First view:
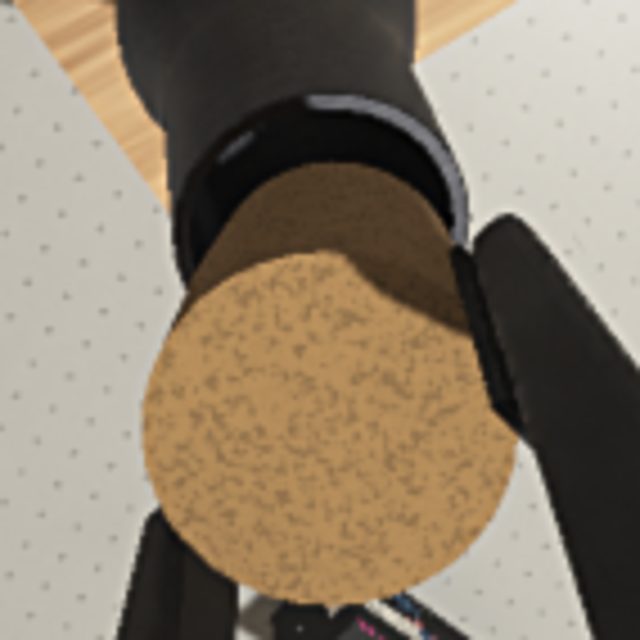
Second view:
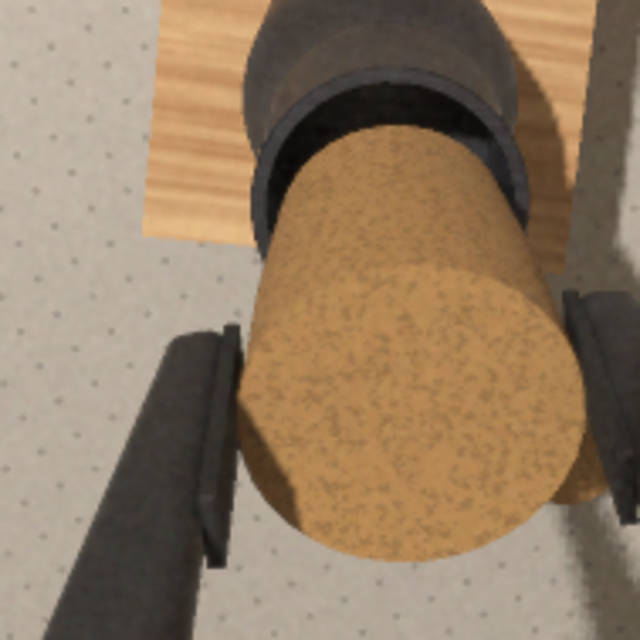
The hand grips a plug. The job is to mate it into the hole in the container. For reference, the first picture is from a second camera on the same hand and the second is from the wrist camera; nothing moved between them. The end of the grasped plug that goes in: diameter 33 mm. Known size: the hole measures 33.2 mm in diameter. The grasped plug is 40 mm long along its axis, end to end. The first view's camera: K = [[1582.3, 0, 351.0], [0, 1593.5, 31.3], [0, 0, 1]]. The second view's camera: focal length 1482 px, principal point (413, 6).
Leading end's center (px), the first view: (335, 280)
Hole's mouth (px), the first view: (323, 231)
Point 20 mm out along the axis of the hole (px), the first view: (345, 315)
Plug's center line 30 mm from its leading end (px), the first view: (331, 389)
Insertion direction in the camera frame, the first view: [-0.14, -0.35, 0.93]
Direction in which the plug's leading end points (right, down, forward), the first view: [0.00, -0.20, 0.98]
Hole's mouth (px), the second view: (390, 204)
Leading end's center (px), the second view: (393, 229)
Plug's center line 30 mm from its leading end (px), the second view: (406, 365)
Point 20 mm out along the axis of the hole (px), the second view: (394, 248)
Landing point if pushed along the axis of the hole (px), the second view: (391, 205)
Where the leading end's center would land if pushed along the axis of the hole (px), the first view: (322, 231)
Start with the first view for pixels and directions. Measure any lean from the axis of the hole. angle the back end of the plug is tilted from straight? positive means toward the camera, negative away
+11°
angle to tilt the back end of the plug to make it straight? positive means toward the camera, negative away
-11°
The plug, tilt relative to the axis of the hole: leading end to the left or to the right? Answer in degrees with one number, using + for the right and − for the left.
6
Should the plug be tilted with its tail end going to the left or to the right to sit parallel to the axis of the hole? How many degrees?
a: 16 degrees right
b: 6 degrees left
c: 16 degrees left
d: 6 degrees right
d
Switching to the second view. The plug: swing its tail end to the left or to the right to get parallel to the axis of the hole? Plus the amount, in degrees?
Left, 1 degree
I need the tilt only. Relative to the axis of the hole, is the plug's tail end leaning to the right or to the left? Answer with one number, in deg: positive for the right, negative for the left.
1
